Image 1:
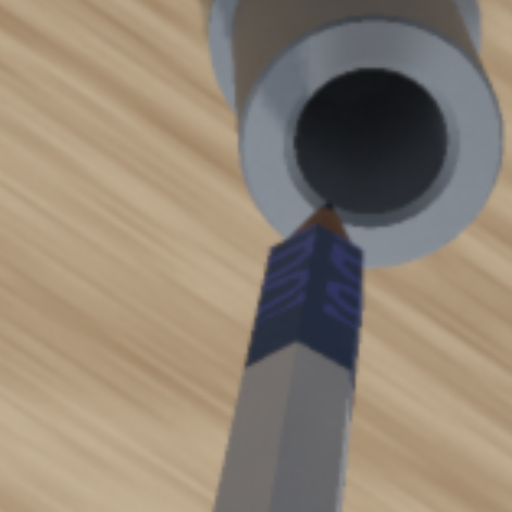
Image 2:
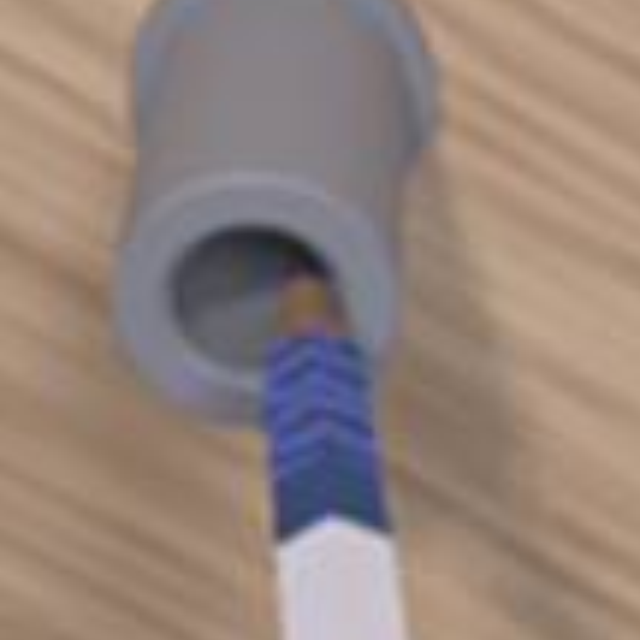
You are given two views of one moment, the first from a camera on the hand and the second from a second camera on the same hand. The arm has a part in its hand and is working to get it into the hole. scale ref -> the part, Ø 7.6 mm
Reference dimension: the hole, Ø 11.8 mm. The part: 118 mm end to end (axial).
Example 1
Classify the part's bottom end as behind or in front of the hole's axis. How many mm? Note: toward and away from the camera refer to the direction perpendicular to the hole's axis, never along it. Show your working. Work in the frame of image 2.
Image 2: leading end at (299, 266), hole at (254, 307)
Image 1: leading end at (327, 207), hole at (371, 144)
Let g be the gap along the axis, d the offset away from image 2's camera, and s the offset to the right in image 2
s ≈ 2.8 mm
In image 2 it looks -3.1 mm out along the axis: 0.5 g + 0.87 d - 0.01 s = -3.1
In image 1 it looks 3.8 mm out along the axis: 0.3 g - 0.88 d - 0.36 s = 3.8
Solving: g = 2.1 mm, d = -4.7 mm
So: In front, 4.7 mm

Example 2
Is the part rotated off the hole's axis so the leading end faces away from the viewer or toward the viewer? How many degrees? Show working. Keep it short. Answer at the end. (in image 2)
If it were straight, the part would be seen about 29° from end-on
It's seen about 28° from end-on
Its back end leans 29 - 28 = 1° toward the viewer, so its leading end points away from the viewer
So: Away, 1°

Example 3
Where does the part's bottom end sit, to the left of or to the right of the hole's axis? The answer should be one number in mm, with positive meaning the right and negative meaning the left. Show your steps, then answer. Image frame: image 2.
Leading end at (299, 266), hole at (254, 307)
Gap along the axis ≈ 2.1 mm
Pushed straight in, it lands at (301, 251)
Its miss has a component of 40.1 px to the right
Scale that way ≈ 14.53 px/mm
Offset = 40.1 / 14.53 = 2.8 mm
So: 2.8
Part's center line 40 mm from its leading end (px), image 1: (294, 417)
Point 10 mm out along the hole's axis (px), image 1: (381, 184)
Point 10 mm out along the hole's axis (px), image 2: (245, 381)
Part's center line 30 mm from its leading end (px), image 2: (327, 505)
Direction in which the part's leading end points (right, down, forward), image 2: [-0.10, -0.49, 0.86]
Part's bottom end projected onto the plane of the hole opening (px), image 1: (326, 198)
